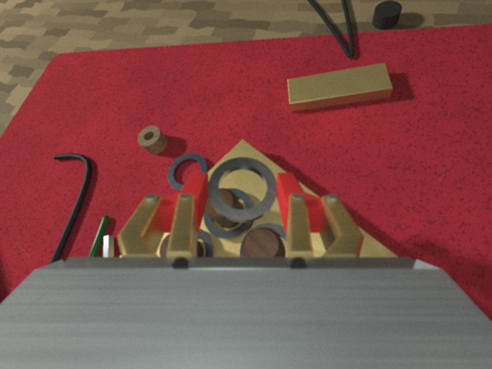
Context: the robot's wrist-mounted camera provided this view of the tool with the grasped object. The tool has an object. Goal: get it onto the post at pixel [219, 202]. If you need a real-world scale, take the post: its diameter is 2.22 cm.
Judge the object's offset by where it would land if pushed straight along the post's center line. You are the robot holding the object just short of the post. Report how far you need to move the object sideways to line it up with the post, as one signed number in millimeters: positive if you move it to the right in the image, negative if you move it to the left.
-20.4 mm
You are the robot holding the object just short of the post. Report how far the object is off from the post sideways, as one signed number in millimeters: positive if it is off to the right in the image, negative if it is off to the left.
+20.4 mm
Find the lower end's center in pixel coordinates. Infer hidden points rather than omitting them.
(242, 190)
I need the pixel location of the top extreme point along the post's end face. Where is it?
(220, 189)
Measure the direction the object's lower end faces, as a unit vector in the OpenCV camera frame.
[0.00, 0.43, 0.90]
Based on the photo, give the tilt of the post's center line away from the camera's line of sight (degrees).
28
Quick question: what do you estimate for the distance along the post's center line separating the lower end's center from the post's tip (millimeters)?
20.1
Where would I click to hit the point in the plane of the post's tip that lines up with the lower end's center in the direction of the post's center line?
(250, 202)
